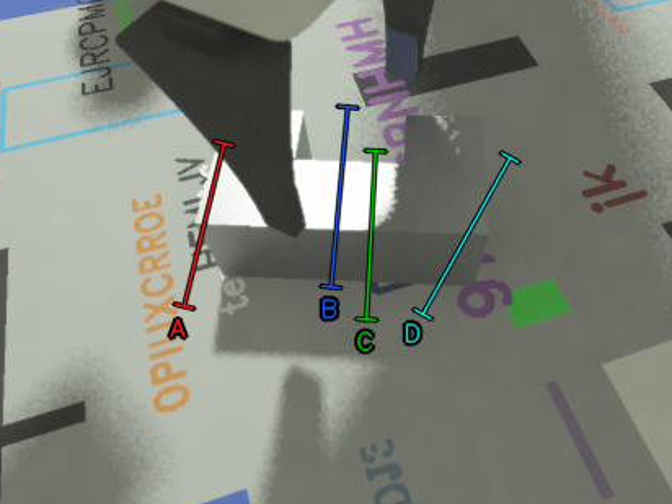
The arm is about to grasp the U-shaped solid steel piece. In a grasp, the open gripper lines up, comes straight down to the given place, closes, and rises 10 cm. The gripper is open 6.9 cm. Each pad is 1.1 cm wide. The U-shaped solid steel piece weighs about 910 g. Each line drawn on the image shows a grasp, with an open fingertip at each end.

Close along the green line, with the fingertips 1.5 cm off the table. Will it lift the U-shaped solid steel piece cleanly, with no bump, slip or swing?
Yes.
